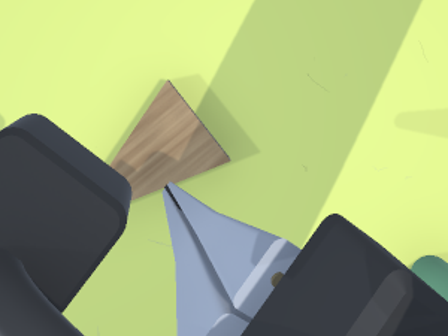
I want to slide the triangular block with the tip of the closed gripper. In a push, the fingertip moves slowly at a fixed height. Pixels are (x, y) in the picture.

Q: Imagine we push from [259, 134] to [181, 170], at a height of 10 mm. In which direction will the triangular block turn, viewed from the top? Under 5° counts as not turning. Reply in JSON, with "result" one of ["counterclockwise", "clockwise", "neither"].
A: {"result": "clockwise"}
